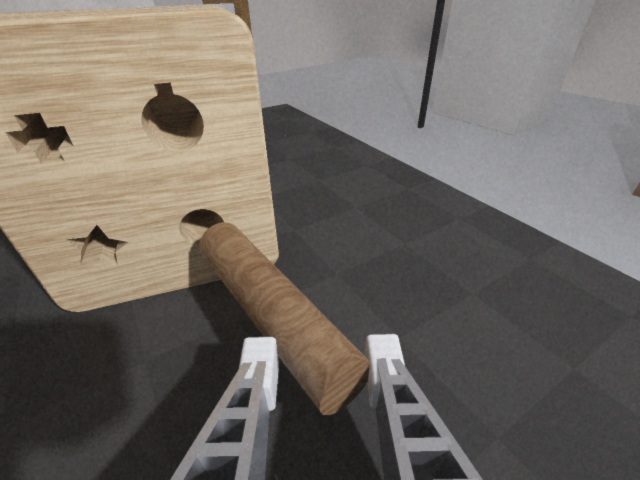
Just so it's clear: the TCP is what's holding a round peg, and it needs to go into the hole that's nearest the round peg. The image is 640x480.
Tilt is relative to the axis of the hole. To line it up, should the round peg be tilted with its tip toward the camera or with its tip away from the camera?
Tilt it 3° with its tip toward the camera.
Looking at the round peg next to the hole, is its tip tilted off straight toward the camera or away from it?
Its tip is tilted off away from the camera.
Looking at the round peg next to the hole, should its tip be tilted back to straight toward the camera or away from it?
Its tip should be tilted back toward the camera.
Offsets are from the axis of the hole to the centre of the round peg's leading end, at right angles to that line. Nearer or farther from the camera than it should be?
farther
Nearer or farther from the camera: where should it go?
nearer
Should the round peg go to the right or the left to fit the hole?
It should go to the left.
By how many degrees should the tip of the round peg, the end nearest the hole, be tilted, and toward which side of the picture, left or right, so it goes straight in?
18° to the right
